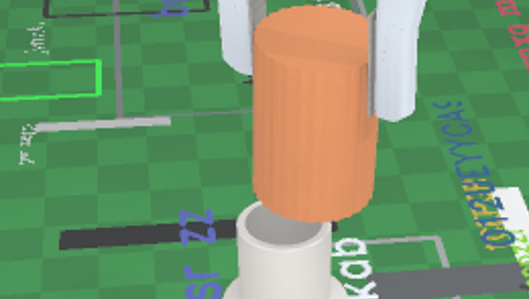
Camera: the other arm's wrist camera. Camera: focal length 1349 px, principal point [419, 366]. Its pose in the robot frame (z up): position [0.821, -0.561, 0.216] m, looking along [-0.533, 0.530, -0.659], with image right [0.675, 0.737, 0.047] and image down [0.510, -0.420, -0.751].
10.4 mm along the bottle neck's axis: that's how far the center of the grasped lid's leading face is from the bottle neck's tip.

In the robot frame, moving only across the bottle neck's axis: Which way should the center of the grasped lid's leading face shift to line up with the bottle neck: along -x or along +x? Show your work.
Move right ≈ -5.7 mm, along [0.62, 0.79, 0.00]
Move farther from the camera ≈ 3.0 mm, along [-0.79, 0.62, 0.00]
x: -5.7 × 0.62 + 3.0 × -0.79 = -5.9 mm
=> -x

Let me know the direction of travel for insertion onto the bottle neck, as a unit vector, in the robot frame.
[0.00, 0.00, -1.00]

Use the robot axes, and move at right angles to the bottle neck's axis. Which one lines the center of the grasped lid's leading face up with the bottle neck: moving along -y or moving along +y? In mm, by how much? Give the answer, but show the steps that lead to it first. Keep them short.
Move right ≈ -5.7 mm, along [0.62, 0.79, 0.00]
Move farther from the camera ≈ 3.0 mm, along [-0.79, 0.62, 0.00]
y: -5.7 × 0.79 + 3.0 × 0.62 = -2.6 mm
=> -y, 2.6 mm

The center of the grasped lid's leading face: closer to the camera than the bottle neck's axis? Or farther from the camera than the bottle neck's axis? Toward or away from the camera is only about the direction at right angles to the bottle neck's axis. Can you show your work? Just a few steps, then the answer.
Bottom at [313, 186], bottle neck at [283, 222]
Gap along the axis ≈ 10.4 mm
Pushed straight on, it lands at [313, 231]
Its miss has a component of 9.1 px closer to the camera
Scale that way ≈ 2.98 px/mm
Offset = 9.1 / 2.98 = 3.1 mm
=> Closer

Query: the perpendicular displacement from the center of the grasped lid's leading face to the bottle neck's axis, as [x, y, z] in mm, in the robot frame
[-5.9, -2.6, 0.0]

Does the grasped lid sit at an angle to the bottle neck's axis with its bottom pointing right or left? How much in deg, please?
Left, 2°

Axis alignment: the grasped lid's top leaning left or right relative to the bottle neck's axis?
Right
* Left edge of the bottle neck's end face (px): [236, 222]
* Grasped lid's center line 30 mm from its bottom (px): [319, 46]
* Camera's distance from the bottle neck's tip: 26.8 cm
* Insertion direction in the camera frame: [-0.05, 0.75, 0.66]
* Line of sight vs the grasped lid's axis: 54°
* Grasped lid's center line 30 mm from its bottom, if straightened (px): [312, 42]
